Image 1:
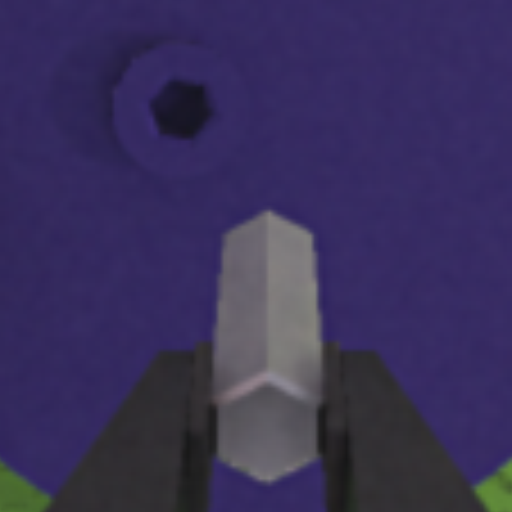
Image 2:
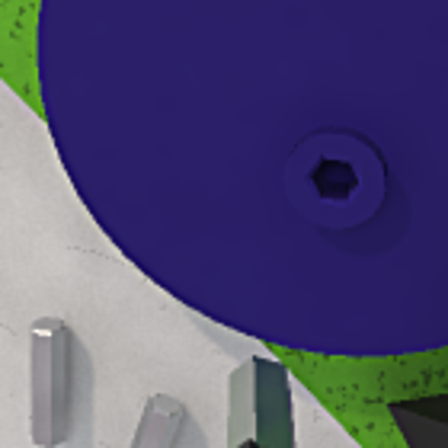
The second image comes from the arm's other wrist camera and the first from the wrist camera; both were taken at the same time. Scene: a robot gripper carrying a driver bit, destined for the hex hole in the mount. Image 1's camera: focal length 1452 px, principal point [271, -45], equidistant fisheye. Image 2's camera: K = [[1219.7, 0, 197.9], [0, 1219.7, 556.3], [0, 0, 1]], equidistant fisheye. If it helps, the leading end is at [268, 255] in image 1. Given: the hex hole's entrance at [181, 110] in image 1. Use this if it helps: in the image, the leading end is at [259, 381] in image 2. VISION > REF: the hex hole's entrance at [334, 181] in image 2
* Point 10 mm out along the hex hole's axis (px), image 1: [186, 119]
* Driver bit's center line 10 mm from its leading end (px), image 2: [261, 419]
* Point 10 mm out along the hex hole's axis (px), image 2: [327, 199]
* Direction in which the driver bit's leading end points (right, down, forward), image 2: [0.02, -0.63, 0.78]
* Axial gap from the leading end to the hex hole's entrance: 87.9 mm
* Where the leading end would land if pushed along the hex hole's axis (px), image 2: [338, 169]
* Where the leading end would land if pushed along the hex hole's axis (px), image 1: [191, 126]
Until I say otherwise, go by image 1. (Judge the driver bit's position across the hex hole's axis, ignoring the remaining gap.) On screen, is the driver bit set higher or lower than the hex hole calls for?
lower
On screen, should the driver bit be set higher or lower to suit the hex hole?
higher
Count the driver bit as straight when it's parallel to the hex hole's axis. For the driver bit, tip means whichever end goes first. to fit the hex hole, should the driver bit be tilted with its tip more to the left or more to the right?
left
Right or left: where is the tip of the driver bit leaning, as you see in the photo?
right
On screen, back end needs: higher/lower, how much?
Higher, 9°
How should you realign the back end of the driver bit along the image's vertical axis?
Tilt it up
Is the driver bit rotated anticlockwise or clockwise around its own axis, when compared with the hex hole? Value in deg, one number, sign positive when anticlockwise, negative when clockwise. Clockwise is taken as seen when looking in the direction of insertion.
-17
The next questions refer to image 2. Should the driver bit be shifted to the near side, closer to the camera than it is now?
No
